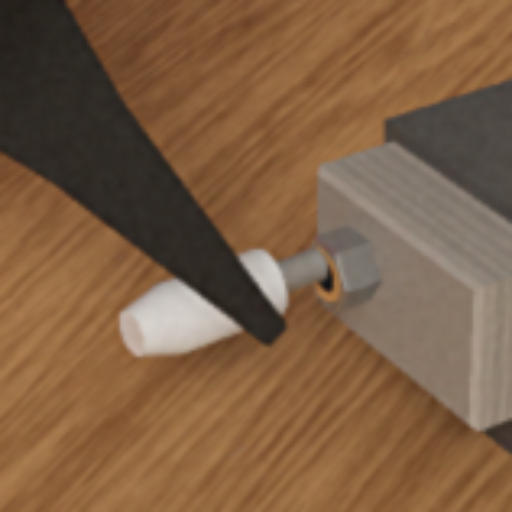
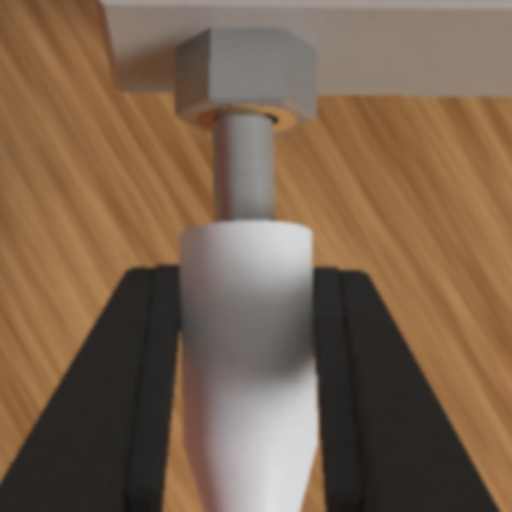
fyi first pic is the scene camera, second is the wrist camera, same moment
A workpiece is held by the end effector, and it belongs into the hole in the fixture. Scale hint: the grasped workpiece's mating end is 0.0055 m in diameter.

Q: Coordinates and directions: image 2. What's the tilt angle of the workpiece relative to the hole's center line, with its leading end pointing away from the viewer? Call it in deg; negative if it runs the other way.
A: -1
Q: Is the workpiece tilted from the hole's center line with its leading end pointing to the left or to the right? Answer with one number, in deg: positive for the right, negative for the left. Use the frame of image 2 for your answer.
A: -2
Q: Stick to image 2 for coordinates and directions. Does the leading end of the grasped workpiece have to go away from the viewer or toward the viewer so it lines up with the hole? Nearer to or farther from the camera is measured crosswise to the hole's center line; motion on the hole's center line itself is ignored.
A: away
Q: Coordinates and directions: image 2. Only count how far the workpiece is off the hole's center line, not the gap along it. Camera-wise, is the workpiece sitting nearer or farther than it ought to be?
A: nearer
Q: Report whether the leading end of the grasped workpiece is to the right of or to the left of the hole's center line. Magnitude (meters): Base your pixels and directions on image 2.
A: 0.000 m
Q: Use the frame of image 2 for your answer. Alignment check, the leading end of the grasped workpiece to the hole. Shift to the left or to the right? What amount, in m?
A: 0.000 m
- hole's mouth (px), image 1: (324, 275)
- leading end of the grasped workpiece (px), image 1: (322, 262)
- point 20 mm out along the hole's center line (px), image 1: (220, 310)
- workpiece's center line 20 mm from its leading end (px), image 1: (219, 300)
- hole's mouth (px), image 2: (246, 120)
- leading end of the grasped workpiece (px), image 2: (242, 115)
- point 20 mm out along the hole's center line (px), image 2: (245, 336)
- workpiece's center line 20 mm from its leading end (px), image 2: (247, 334)
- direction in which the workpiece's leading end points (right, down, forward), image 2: [-0.02, -0.99, 0.16]
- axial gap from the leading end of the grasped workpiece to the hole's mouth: 0.000 m
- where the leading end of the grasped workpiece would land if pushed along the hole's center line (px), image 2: (242, 112)
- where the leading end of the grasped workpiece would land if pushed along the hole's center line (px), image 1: (323, 262)
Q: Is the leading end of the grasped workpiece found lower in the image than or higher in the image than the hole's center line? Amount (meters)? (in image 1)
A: 0.002 m higher
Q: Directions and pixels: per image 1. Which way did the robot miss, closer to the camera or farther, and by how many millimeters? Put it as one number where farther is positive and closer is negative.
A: -1 mm
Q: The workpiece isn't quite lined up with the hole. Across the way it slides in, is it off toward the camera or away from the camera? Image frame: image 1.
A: toward
